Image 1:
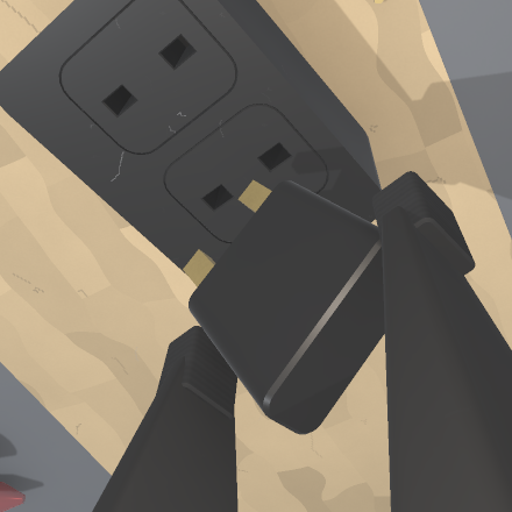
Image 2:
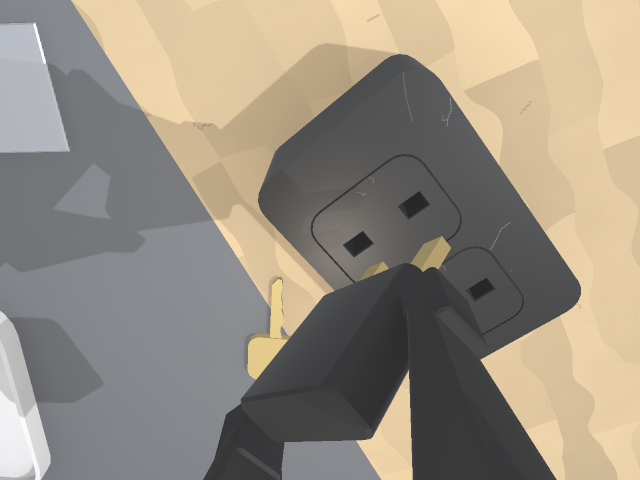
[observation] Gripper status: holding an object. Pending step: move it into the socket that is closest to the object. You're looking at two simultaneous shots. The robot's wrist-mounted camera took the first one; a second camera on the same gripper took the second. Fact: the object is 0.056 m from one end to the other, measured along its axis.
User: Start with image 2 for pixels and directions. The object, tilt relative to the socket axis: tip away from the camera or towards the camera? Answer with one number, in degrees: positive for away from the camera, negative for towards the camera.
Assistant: -4

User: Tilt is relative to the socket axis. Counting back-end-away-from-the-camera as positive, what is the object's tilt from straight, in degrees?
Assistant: 4 degrees

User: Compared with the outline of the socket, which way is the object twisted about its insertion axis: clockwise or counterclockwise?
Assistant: It's twisted counterclockwise.
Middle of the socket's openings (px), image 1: [245, 178]
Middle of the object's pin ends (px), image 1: [223, 227]
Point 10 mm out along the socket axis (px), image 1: [242, 196]
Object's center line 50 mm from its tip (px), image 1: [330, 319]
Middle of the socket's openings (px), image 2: [385, 225]
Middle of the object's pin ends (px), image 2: [407, 257]
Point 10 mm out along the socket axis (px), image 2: [388, 239]
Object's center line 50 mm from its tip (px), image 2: [312, 396]
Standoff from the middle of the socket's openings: 23.1 mm
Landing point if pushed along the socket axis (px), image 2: [397, 222]
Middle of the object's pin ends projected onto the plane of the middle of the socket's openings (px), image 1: [232, 180]
